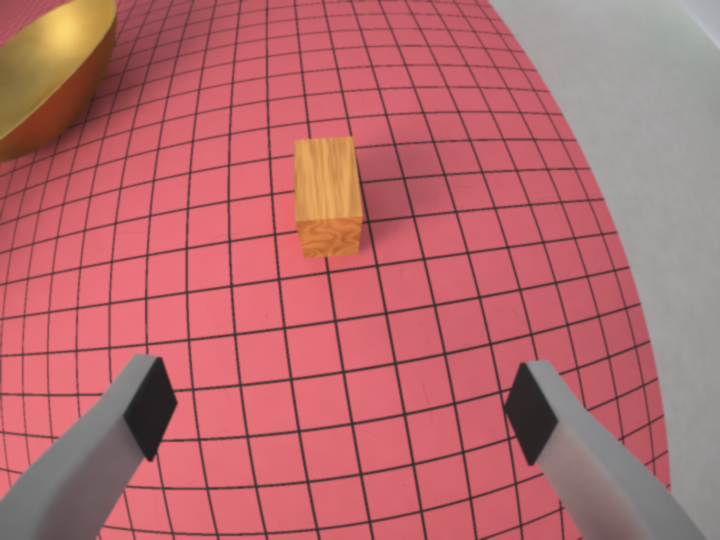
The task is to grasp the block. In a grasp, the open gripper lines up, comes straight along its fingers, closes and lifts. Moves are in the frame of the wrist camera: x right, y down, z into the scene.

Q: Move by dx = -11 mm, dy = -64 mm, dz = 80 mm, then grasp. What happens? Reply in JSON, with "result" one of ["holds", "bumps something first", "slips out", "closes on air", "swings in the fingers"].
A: {"result": "holds"}
